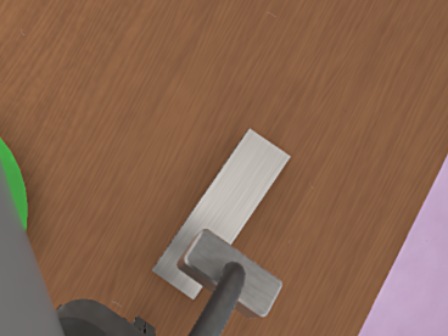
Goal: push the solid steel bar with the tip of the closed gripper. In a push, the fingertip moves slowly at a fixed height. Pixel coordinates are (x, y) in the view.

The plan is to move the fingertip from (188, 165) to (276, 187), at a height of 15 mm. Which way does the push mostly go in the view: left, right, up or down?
right

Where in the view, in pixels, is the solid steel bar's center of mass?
(220, 212)

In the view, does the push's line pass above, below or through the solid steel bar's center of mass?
Above it

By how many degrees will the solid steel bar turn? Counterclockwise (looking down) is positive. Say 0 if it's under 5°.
-38
